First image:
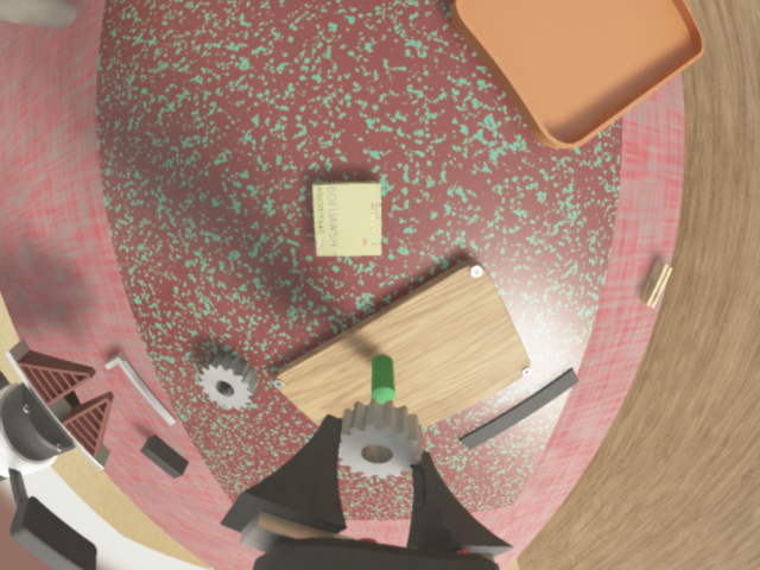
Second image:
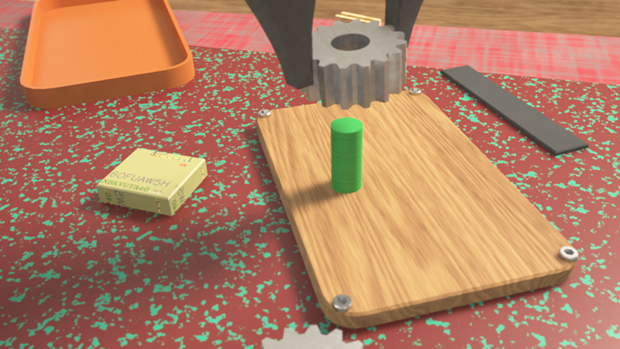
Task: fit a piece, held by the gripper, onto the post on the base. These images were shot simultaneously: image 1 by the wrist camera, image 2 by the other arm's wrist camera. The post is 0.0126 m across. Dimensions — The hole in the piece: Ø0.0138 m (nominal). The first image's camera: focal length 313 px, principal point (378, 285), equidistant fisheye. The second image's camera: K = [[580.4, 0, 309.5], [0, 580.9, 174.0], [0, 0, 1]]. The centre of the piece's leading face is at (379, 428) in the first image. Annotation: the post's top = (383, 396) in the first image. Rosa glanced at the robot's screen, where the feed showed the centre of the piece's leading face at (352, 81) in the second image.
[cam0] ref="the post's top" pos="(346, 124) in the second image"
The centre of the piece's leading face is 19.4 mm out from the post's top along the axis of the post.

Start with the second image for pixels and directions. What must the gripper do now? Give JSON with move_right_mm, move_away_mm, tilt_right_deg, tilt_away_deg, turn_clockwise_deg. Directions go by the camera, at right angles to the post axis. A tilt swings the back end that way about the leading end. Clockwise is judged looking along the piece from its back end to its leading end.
{"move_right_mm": -2.0, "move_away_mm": 2.6, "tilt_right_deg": 3, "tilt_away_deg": 4, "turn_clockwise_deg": 0}
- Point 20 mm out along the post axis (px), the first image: (384, 425)
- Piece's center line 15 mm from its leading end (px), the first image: (376, 453)
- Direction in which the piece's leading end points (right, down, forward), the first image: [0.08, -0.37, 0.93]
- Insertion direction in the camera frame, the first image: [0.00, -0.39, 0.92]
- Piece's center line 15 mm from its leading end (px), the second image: (350, 43)
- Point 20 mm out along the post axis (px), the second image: (346, 77)
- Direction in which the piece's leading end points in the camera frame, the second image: [0.09, 0.79, 0.61]
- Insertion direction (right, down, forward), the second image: [0.03, 0.83, 0.56]
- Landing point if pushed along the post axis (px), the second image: (351, 128)
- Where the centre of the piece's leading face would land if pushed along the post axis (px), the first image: (379, 400)
